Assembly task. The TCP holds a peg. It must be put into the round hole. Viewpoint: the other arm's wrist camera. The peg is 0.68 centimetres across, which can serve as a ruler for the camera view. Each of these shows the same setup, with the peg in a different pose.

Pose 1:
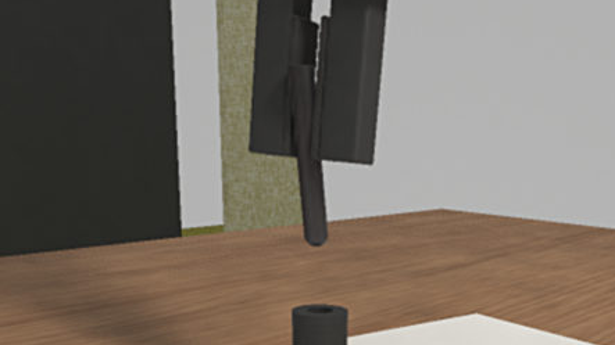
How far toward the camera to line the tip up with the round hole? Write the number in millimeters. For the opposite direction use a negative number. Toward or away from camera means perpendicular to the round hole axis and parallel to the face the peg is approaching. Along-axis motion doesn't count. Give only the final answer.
-9.1

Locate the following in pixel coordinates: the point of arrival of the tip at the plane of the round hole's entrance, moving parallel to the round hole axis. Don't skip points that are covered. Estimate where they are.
[317, 317]

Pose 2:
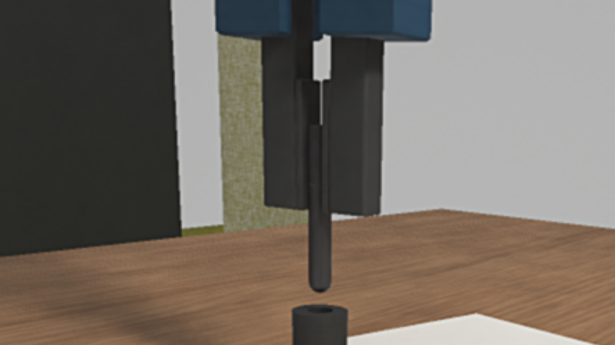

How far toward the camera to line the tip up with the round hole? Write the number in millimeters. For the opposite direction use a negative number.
0.0

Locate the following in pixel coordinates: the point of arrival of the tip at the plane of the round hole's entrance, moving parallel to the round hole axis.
[320, 310]

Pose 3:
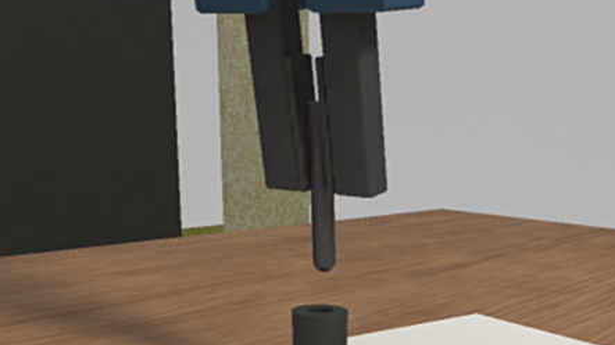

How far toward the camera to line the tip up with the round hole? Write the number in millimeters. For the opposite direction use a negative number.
-0.6

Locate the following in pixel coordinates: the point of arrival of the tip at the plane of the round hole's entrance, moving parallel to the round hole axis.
[324, 310]

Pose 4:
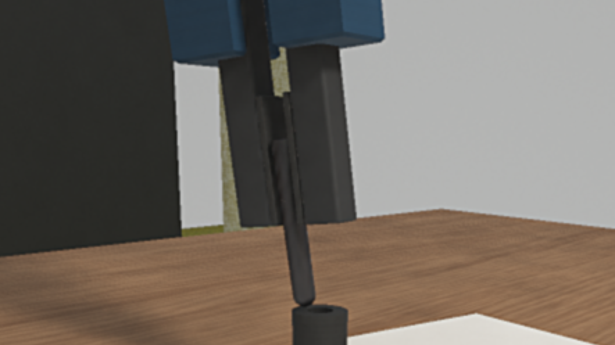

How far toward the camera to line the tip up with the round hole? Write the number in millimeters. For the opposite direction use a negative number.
-1.2

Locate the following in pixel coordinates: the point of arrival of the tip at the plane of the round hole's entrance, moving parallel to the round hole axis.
[305, 310]

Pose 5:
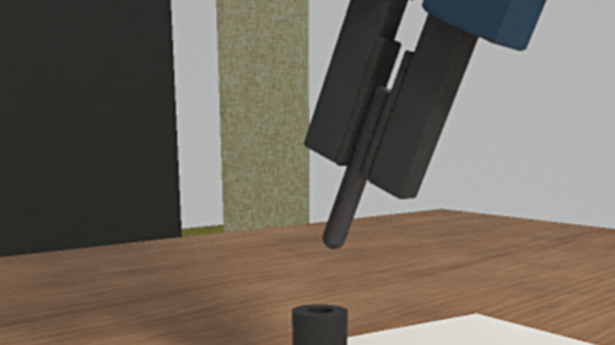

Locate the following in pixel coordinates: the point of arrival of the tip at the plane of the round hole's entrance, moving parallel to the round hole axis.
[330, 310]

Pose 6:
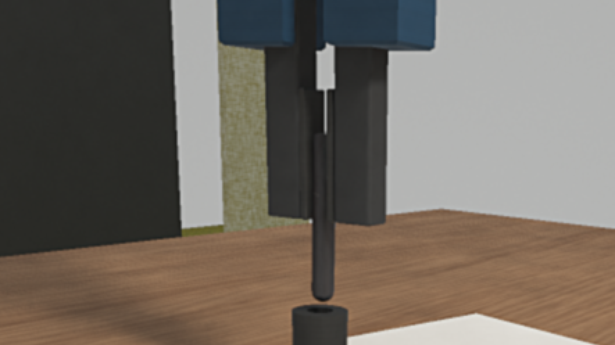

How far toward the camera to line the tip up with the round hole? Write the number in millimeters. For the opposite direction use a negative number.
-1.3

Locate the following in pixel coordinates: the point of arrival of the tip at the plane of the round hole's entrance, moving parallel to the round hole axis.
[322, 311]
